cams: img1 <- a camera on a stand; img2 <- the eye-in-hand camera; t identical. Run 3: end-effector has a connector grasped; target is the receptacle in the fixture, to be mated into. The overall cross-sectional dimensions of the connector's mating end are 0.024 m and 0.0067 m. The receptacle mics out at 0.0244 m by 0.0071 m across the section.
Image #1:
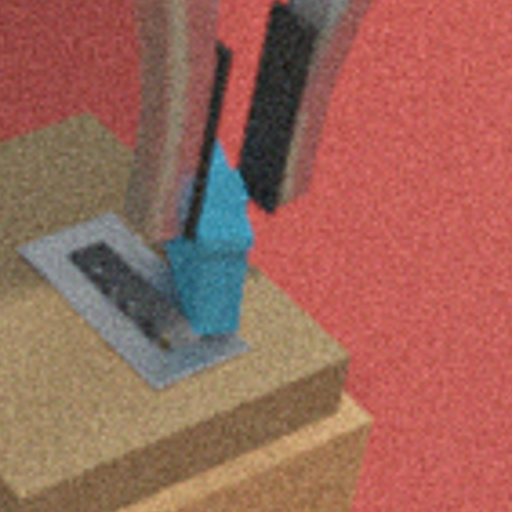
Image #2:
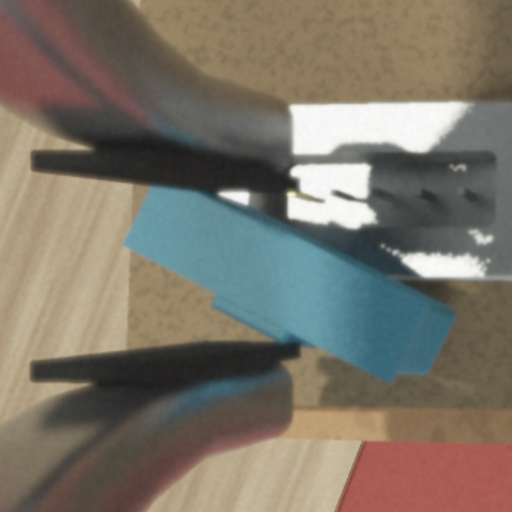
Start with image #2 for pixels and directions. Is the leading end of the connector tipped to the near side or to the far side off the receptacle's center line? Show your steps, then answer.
Leading end at (331, 287)
10 mm back along its center line: (297, 279)
If it were straight, that would be at (290, 279)
The difference has a component of 6.8 px to the near side
At about 10.86 px/mm, that's 6.8 / 10.86 = 0.6 mm
Its rear end leans asin(0.6 / 10) = 3° that way, so its leading end points to the far side
Final answer: far side
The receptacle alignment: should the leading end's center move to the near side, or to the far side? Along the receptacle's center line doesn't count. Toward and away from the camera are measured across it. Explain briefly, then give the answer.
Image #2: leading end at (331, 287), receptacle at (369, 189)
Image #1: leading end at (199, 282), receptacle at (132, 295)
Let g be the gap along the axis, d the offset away from image #2's camera, and s the offset downward in image #2
s ≈ 9.8 mm
In image #2 it looks 0.0 mm out along the axis: 0.35 g + 0.93 d - 0.09 s = 0.0
In image #1 it looks 3.0 mm out along the axis: 0.76 g - 0.58 d + 0.27 s = 3.0
Solving: g = 0.9 mm, d = 0.6 mm
Final answer: near side
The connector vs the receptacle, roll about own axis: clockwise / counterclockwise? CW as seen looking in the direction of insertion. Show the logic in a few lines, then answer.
Across its leading end, its midline runs from (314, 319) to (347, 255)
Matched to the receptacle, that would run from (329, 323) to (332, 251)
So it's rolled about 26° clockwise
Final answer: clockwise
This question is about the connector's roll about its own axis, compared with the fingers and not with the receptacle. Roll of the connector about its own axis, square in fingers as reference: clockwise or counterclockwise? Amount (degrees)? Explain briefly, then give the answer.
Across its leading end, its midline runs from (314, 319) to (347, 255)
Square in the fingers, that would run from (330, 323) to (331, 251)
So it's rolled about 26° clockwise
Final answer: 26° clockwise
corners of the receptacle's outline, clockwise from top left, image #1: (63, 254), (104, 239), (204, 336), (163, 353)
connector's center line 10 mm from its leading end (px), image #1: (205, 224)
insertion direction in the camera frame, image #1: [-0.07, 0.67, 0.74]
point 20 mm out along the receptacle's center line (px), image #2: (289, 157)
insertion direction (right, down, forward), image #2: [0.19, 0.07, 0.98]
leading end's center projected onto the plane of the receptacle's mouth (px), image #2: (334, 287)
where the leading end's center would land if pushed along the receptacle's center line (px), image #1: (198, 287)
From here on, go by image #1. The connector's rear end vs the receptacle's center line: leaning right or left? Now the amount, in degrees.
2° left
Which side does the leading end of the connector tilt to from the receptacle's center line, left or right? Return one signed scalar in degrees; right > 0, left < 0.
2
